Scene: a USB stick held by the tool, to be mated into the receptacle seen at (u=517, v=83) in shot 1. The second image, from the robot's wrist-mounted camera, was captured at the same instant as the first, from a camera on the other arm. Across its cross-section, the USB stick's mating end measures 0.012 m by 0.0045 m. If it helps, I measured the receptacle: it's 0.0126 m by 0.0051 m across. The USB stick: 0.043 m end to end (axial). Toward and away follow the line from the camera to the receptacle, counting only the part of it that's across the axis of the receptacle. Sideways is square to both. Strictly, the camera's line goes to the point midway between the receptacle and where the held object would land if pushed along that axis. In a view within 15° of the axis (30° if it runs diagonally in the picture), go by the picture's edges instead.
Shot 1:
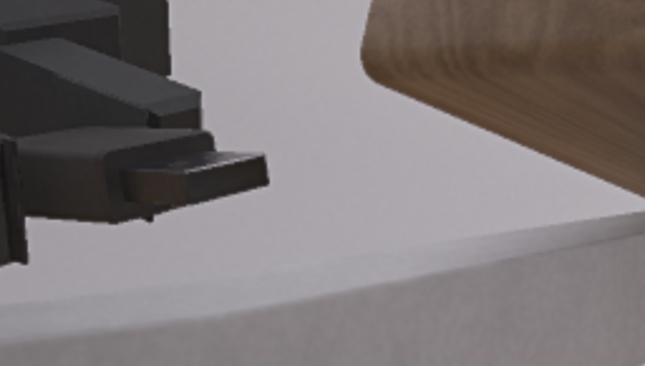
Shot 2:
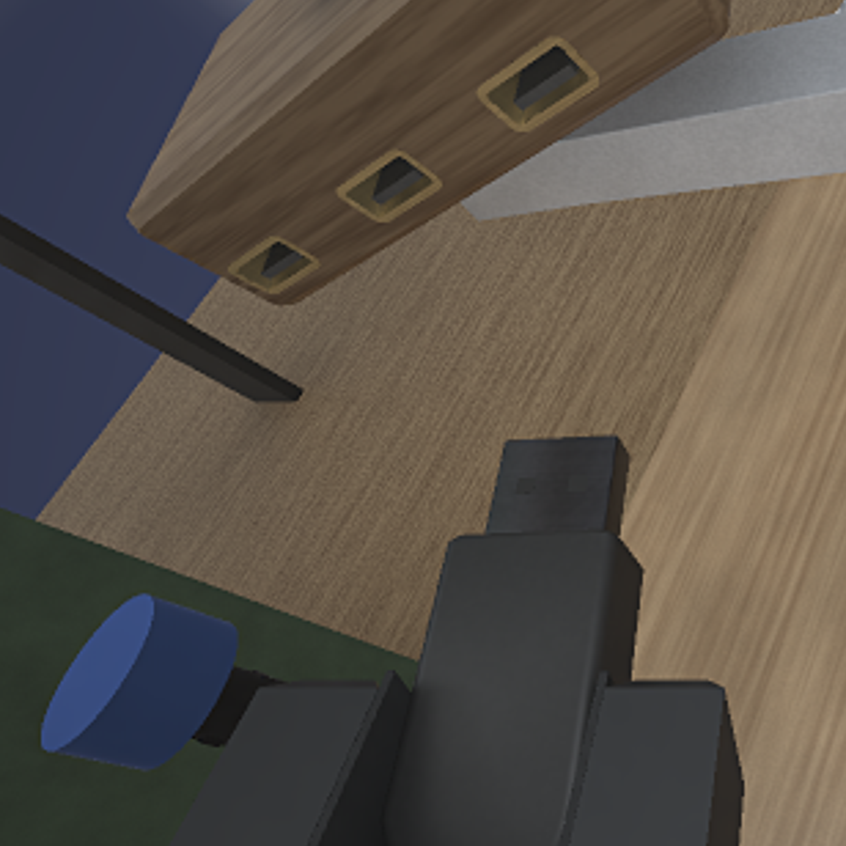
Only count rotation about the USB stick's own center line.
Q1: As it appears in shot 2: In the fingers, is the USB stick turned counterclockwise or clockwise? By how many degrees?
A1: counterclockwise, 4°

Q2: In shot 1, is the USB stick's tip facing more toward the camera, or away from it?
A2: toward
